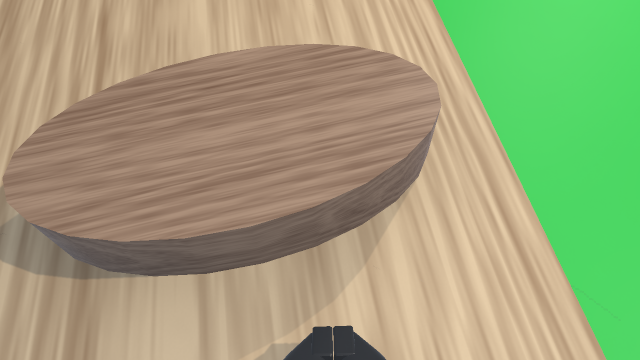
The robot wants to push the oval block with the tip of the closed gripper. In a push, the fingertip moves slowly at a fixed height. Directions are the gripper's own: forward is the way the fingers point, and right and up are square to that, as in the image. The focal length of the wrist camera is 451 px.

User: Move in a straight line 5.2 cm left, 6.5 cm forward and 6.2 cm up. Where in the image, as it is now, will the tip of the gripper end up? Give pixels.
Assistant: [202, 124]

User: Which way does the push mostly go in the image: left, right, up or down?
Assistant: up

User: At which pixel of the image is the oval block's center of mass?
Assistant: [238, 153]

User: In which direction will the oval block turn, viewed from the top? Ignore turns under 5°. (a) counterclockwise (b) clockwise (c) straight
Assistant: b
